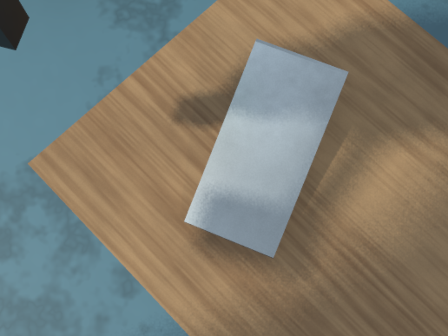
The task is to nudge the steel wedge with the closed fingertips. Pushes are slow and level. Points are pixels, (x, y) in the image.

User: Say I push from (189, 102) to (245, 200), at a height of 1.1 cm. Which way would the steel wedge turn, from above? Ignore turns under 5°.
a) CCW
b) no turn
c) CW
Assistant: a
